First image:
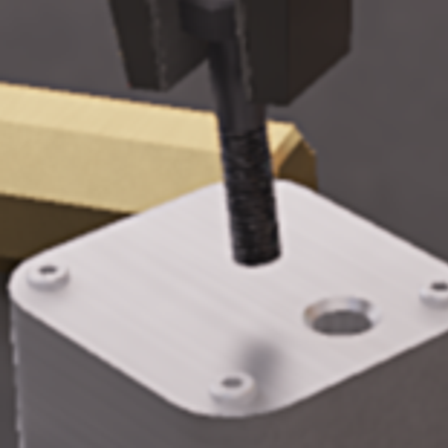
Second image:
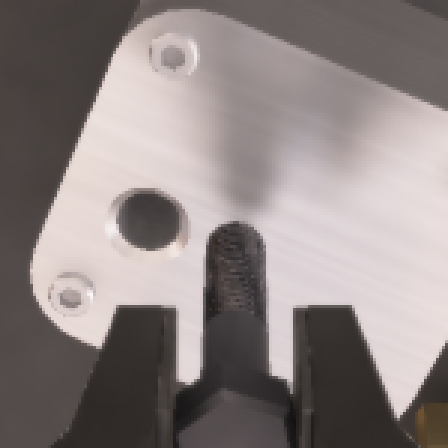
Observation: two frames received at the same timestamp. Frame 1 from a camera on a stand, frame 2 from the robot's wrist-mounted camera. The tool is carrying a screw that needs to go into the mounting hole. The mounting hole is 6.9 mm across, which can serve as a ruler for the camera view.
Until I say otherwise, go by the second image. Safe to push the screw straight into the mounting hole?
No. Tilt the screw's back end 5° to the left, pivoting on its tip. Move the screw 9.2 mm to the left and 3.5 mm away from the viewer. Then push it straight in.
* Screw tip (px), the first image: [257, 257]
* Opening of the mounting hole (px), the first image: [342, 316]
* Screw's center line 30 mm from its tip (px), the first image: [228, 9]
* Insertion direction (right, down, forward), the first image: [-0.01, 0.91, 0.41]
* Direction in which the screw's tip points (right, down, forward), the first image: [0.07, 0.92, 0.38]
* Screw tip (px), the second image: [235, 246]
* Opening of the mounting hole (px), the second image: [147, 226]
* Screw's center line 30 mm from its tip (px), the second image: [235, 429]
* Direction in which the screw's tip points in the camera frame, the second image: [0.00, -0.38, 0.92]
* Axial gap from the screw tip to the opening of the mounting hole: 5.9 mm
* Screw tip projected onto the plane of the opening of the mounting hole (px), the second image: [240, 219]
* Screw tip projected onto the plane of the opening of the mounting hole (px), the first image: [258, 303]

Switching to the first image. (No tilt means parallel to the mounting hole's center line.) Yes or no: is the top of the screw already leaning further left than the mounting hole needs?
yes

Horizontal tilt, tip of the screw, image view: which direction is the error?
Right
